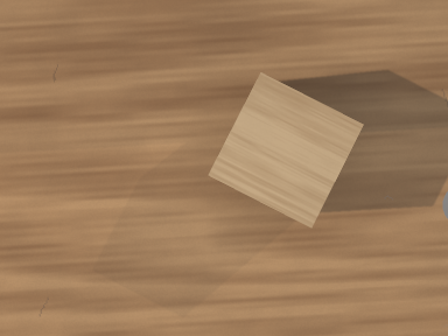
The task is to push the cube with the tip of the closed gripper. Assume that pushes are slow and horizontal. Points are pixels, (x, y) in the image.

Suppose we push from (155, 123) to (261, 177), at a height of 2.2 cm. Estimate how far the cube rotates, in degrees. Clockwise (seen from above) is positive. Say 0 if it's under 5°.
-57
